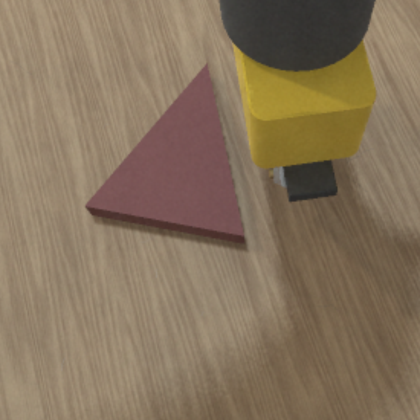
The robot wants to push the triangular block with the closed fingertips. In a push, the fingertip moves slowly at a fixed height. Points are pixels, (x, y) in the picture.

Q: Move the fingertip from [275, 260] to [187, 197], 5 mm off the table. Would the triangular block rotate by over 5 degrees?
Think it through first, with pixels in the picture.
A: In the picture, it goes mostly left.
The center of mass is at [181, 169].
The push's line passes below the center of mass.
Pushing left, below the center of mass, turns it clockwise.
Answer: Yes
